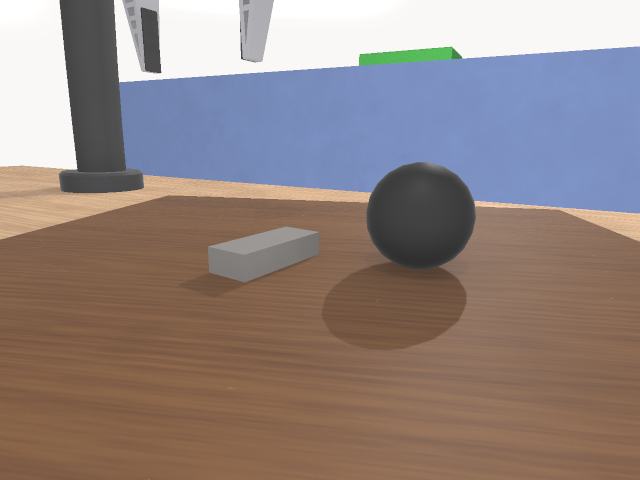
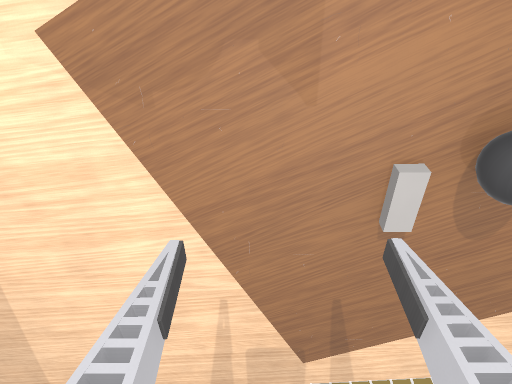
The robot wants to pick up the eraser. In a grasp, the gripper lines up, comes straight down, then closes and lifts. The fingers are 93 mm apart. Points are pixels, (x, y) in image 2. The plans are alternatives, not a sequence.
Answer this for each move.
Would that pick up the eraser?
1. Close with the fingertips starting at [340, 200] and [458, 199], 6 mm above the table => Yes
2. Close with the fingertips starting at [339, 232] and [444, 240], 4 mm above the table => No
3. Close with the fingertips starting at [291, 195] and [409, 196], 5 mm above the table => No
